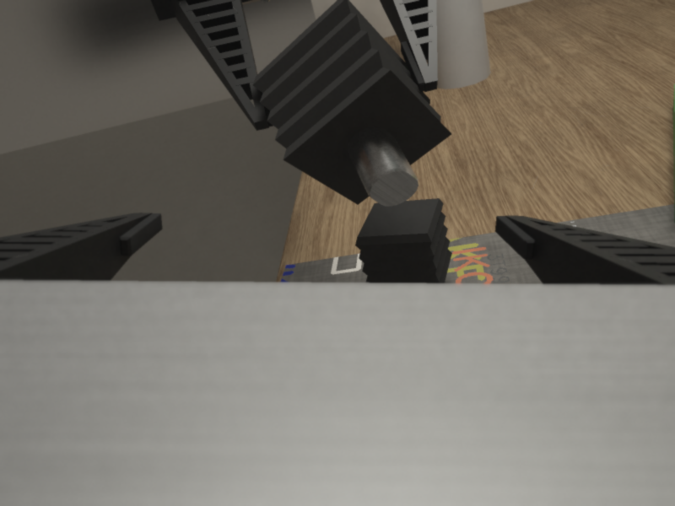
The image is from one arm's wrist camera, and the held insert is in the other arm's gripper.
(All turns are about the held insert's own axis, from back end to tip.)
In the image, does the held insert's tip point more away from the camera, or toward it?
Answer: Toward
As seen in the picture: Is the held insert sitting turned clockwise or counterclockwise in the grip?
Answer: Counterclockwise
